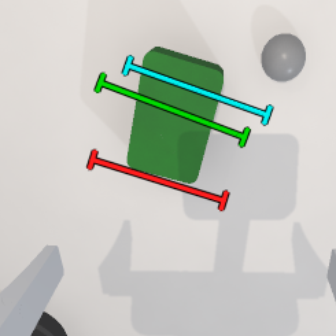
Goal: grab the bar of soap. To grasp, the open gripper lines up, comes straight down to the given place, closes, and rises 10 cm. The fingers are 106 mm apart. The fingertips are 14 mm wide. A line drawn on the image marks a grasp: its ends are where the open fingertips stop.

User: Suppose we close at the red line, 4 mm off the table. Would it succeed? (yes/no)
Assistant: no
